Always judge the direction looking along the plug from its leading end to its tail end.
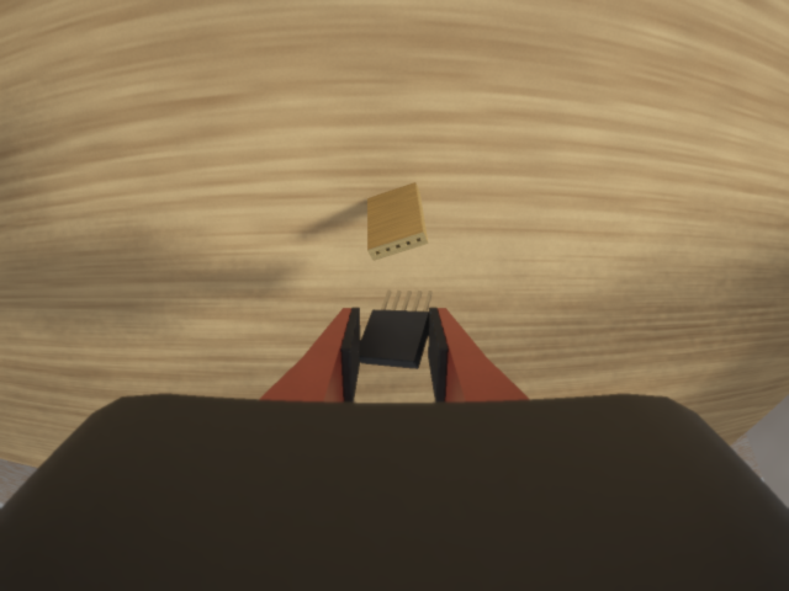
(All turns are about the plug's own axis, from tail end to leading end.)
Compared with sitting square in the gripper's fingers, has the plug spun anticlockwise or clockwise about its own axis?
clockwise
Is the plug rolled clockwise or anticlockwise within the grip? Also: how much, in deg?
clockwise, 20 deg
